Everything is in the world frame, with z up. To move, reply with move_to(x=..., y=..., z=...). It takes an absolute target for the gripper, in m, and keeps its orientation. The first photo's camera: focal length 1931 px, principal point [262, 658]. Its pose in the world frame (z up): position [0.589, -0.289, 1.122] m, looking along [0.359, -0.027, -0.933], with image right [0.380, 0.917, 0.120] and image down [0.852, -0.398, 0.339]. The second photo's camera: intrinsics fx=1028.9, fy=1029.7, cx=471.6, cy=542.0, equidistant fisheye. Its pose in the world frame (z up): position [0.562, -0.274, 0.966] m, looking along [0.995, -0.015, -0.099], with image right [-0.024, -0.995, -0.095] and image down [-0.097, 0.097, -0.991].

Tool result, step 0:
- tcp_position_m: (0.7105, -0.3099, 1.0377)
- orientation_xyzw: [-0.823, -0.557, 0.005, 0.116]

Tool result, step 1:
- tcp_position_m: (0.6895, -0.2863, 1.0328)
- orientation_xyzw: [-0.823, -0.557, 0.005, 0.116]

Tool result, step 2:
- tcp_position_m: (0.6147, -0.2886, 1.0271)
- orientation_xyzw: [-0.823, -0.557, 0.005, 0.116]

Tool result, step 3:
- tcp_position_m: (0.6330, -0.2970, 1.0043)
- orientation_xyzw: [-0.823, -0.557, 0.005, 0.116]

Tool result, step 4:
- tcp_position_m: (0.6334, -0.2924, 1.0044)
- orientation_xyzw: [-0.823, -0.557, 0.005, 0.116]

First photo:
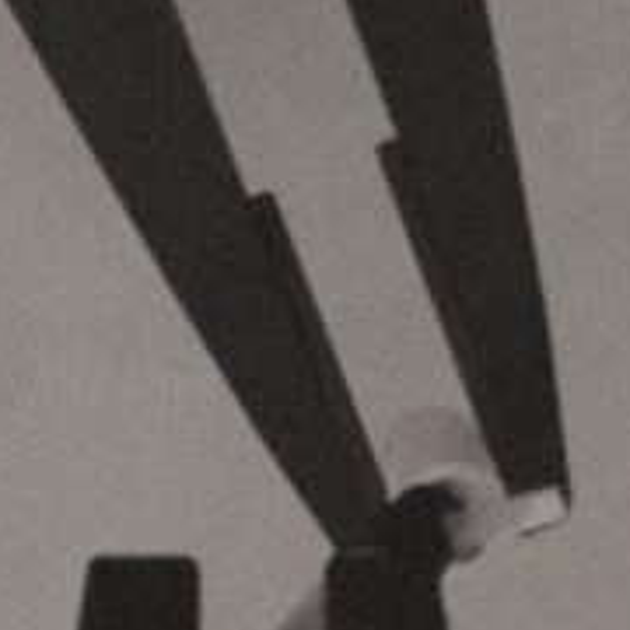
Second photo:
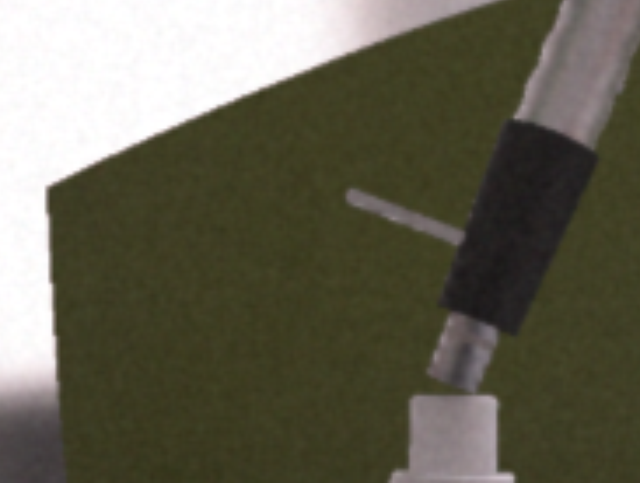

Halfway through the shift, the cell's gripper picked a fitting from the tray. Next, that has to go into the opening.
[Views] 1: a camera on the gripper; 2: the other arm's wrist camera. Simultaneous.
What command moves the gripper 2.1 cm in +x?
move_to(x=0.6544, y=-0.2924, z=1.0044)

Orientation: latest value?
[-0.823, -0.557, 0.005, 0.116]
